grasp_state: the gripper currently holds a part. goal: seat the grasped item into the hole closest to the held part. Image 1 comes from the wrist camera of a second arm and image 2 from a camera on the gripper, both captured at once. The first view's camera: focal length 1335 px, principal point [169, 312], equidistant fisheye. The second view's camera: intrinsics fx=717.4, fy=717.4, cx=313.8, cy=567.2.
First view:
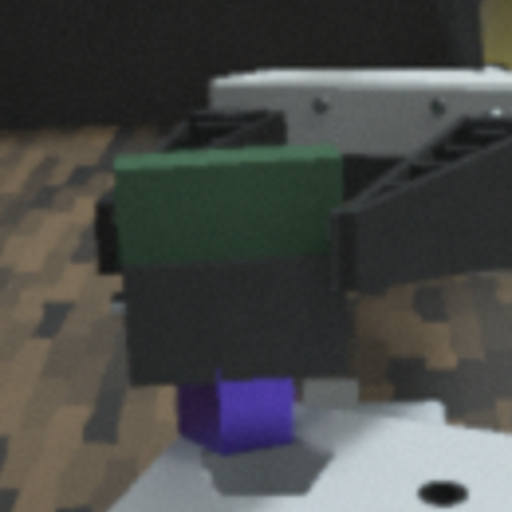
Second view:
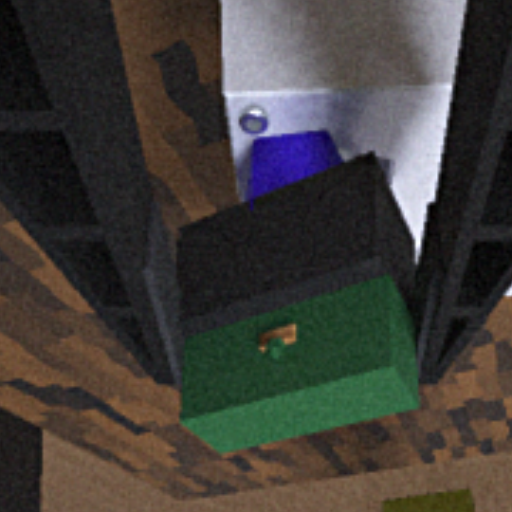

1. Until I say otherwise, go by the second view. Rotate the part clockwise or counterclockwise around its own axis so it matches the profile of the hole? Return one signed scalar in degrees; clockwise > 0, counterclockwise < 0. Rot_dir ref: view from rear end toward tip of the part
25
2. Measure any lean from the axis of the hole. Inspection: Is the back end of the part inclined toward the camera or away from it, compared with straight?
The back end is inclined 6° toward the camera.
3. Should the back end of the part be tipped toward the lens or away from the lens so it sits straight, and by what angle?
Away from the lens, 6°
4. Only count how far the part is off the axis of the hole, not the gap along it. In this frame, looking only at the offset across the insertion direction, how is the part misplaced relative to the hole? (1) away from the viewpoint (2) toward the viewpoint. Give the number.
2
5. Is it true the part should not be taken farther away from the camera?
No
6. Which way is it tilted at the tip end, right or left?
right
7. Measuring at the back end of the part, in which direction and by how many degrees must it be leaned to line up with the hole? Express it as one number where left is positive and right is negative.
-2°
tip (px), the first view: [240, 433]
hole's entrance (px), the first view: [265, 464]
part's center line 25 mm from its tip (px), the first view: [235, 323]
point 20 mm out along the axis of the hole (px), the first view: [261, 379]
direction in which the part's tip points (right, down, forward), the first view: [0.06, 0.96, 0.29]
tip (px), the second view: [298, 174]
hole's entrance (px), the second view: [337, 192]
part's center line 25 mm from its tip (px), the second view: [298, 266]
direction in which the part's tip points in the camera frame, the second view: [0.00, -0.95, 0.31]
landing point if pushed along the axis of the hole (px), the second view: [298, 168]
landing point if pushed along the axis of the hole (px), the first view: [241, 439]
